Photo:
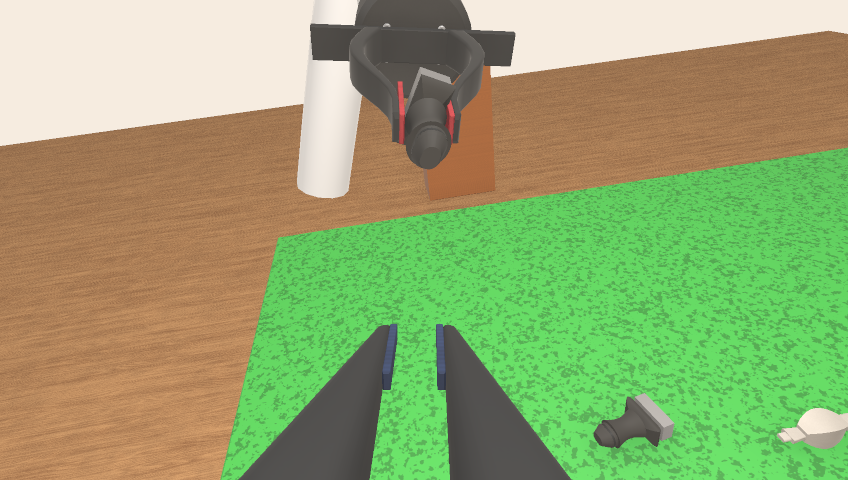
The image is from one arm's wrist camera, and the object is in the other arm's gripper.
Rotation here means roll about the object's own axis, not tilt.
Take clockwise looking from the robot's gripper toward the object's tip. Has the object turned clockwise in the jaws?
No
